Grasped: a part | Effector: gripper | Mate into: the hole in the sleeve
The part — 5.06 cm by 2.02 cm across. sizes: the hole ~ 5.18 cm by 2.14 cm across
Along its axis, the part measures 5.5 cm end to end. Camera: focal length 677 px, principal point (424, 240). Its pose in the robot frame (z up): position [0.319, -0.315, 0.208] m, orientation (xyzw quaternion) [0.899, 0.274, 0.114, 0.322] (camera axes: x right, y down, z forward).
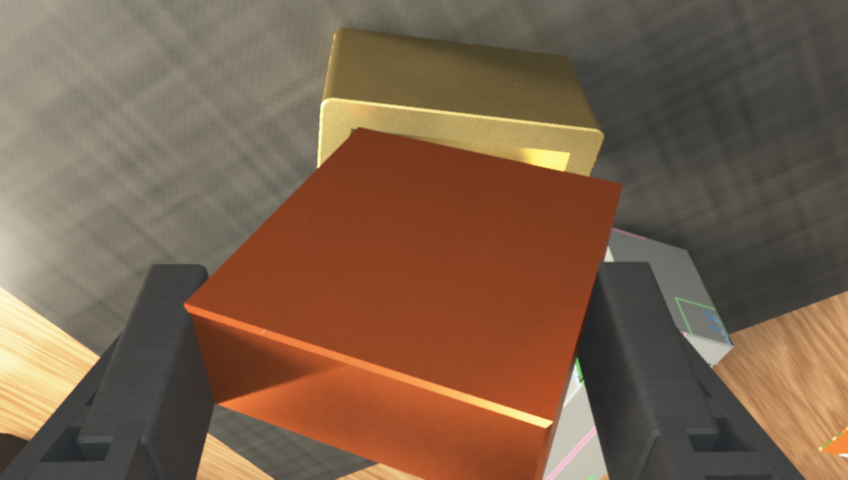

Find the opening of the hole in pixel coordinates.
(454, 178)
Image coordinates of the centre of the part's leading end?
(480, 197)
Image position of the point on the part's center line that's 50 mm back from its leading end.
(370, 385)
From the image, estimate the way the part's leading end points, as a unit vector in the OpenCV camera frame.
[0.37, -0.57, 0.74]
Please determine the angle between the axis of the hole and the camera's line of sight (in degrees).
35.0°
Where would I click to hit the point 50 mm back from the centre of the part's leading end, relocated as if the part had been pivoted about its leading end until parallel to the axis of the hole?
(513, 415)
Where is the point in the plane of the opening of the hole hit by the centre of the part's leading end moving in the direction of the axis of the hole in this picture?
(468, 119)
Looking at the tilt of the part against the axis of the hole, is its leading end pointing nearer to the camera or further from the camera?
Further
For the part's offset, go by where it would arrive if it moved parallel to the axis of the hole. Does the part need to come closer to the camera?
No.
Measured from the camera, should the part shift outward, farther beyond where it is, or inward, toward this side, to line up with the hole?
Outward
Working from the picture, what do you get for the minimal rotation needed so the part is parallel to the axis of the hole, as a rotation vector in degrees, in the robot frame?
[-11, 20, 0]
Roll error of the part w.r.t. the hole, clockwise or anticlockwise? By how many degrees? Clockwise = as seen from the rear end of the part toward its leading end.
Anticlockwise, 7.5°
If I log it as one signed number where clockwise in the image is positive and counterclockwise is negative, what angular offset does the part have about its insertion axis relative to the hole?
-7.5°
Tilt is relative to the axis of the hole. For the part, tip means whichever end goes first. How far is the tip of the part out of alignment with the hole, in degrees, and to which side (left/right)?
22.4 degrees, right
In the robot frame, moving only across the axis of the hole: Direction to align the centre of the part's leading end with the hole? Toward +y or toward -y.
-y
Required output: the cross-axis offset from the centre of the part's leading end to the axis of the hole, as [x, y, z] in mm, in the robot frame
[7.0, -14.9, 0.0]
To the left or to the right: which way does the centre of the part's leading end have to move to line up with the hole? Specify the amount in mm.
Left, 5.0 mm
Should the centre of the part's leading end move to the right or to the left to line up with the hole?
Left
